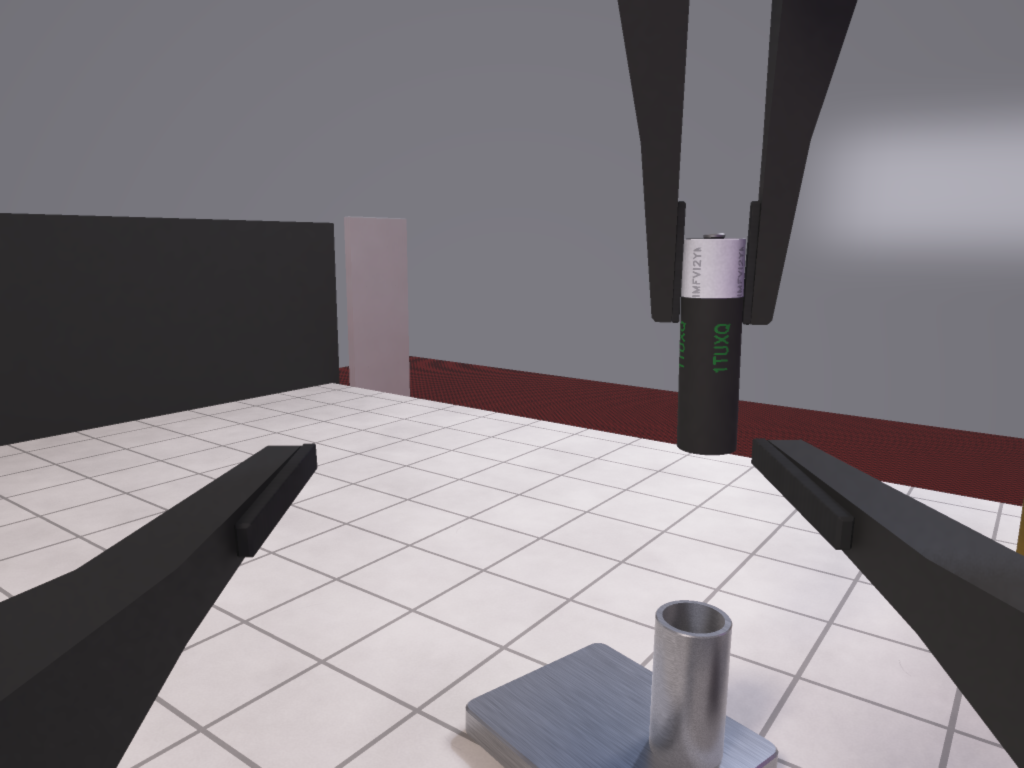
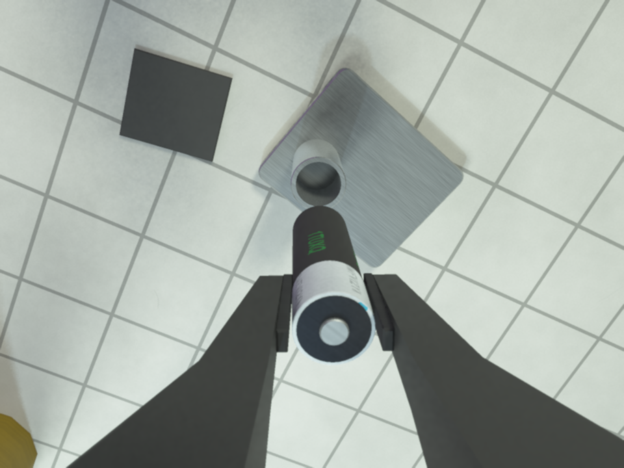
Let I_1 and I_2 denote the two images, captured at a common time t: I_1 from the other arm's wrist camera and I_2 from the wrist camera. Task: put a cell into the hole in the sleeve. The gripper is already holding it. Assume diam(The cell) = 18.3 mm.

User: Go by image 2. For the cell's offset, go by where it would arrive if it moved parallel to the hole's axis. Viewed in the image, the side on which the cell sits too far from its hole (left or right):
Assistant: Left
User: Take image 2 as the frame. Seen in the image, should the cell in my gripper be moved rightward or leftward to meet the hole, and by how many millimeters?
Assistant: Rightward, 1.0 mm
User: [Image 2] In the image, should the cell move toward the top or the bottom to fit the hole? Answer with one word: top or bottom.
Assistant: top
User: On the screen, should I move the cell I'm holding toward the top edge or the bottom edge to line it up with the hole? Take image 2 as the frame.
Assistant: top
